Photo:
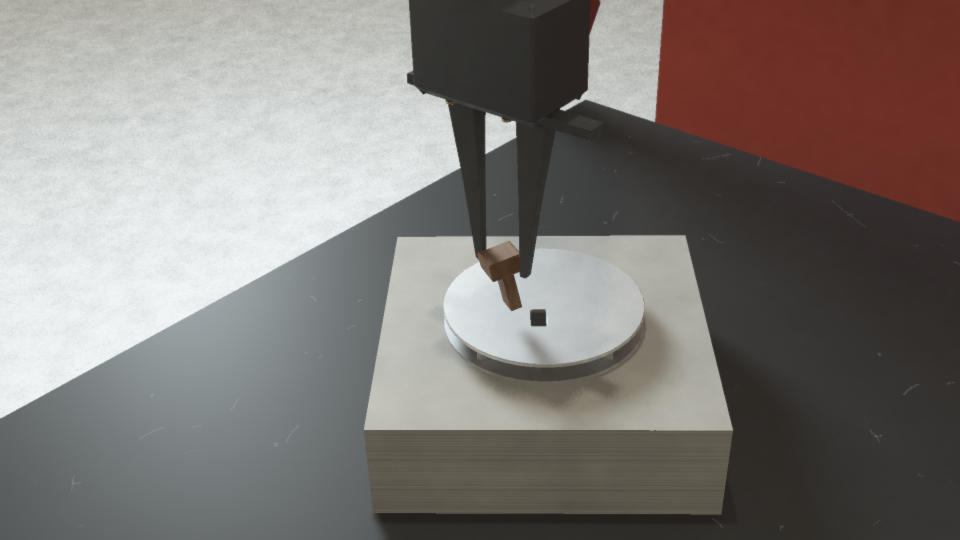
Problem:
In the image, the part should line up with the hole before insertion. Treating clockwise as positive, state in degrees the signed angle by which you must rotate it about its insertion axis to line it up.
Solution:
+22°

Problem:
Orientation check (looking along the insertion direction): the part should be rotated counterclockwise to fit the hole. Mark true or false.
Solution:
False

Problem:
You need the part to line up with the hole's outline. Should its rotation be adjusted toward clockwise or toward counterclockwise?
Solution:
It should be adjusted toward clockwise.

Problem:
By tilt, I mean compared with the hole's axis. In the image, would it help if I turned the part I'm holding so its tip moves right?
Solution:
No

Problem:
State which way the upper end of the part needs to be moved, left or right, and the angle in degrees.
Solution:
Right, 12 degrees

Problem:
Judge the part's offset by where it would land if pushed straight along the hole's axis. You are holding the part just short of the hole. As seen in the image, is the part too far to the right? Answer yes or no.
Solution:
No

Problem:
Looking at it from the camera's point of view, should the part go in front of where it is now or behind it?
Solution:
behind

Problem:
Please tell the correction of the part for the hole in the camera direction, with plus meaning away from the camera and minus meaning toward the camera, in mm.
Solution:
+1.9 mm

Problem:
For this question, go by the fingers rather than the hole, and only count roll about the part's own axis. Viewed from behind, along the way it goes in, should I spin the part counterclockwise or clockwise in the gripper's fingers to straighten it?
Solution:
counterclockwise

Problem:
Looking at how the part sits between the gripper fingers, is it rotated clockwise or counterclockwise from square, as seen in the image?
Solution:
Clockwise

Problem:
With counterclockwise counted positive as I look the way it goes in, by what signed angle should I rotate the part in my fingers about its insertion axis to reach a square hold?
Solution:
31°
